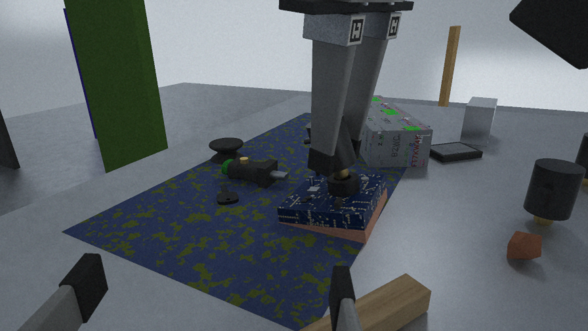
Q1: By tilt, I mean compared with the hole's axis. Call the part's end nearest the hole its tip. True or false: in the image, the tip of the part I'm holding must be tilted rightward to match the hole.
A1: False
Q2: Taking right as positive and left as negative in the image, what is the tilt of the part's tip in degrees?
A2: 10°
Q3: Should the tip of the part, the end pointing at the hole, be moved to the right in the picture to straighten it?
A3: No
